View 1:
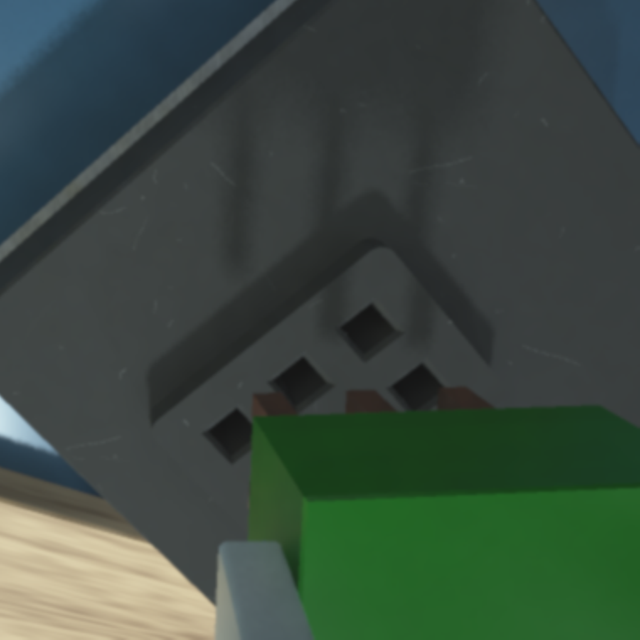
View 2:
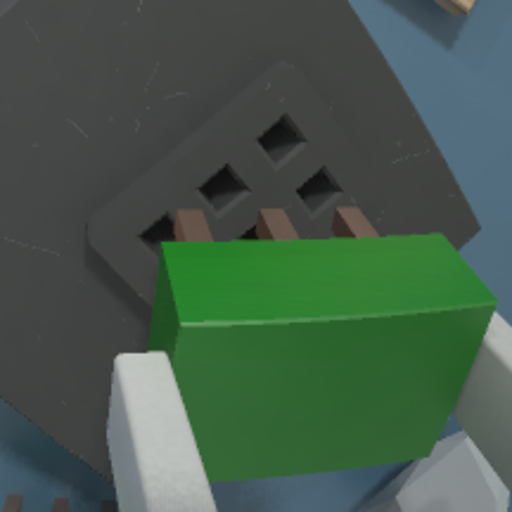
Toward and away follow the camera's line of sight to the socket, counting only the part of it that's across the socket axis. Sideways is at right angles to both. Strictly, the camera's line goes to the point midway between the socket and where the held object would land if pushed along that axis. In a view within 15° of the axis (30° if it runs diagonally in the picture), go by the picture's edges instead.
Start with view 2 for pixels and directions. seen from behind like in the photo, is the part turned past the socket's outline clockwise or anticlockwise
clockwise
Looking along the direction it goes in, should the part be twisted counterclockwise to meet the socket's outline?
Yes.
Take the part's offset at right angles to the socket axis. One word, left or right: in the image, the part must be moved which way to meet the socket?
right
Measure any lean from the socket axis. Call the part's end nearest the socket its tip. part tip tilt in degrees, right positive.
5
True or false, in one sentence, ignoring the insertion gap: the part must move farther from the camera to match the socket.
False, it must not move farther from the camera.
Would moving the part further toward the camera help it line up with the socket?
Yes
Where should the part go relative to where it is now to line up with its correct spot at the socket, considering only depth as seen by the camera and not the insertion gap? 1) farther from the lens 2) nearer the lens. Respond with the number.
2
